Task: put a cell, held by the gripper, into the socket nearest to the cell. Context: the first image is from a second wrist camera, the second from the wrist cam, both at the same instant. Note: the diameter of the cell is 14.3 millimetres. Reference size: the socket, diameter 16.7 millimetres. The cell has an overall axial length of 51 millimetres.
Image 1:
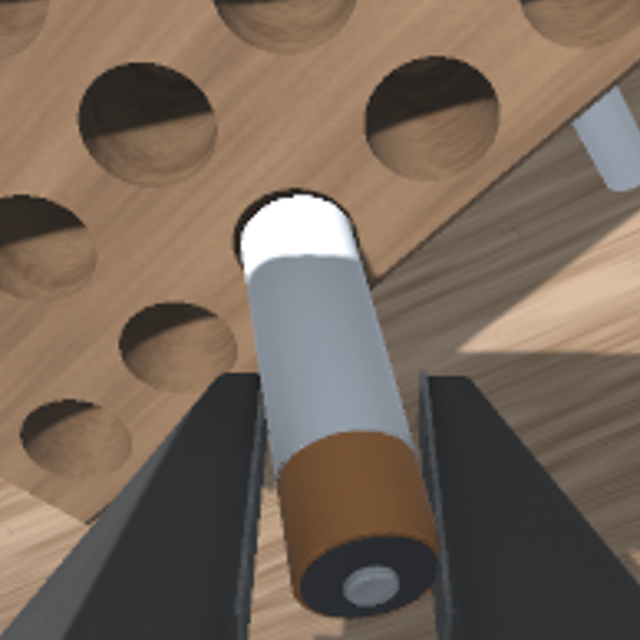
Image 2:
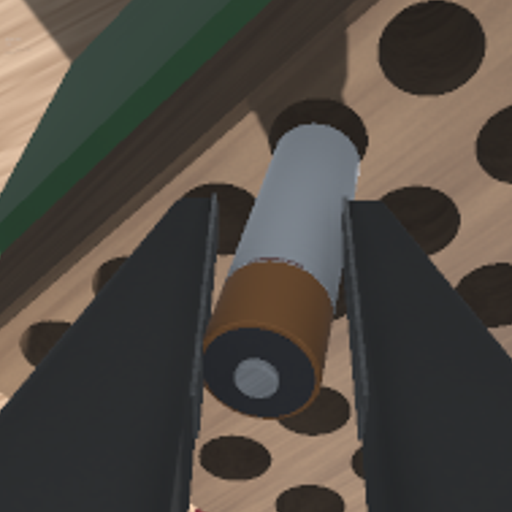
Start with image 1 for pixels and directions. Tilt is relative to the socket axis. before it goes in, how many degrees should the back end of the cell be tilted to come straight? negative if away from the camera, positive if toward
+6°

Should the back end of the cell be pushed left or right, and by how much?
Left, 8°

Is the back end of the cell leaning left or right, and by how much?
Right, 8°

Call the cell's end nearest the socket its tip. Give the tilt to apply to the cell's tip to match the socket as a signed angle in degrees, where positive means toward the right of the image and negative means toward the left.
+8°

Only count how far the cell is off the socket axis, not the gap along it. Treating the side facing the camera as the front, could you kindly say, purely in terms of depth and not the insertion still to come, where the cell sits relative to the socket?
In front of it
